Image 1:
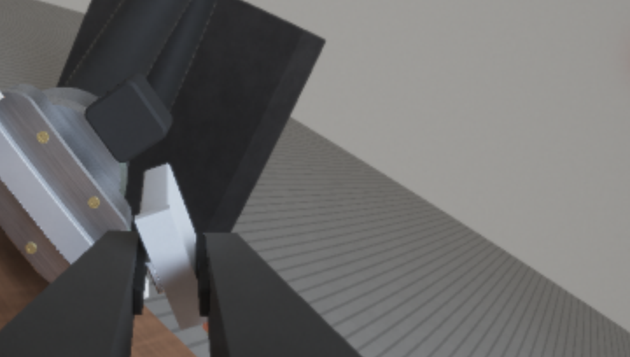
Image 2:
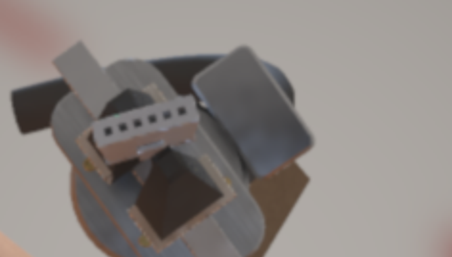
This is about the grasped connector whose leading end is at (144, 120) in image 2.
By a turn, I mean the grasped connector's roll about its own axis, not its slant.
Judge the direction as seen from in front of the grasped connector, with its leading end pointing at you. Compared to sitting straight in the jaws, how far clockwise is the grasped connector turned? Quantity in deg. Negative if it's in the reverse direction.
21

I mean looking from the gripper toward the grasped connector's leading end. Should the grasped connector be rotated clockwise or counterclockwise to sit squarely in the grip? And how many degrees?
Clockwise, 21 degrees
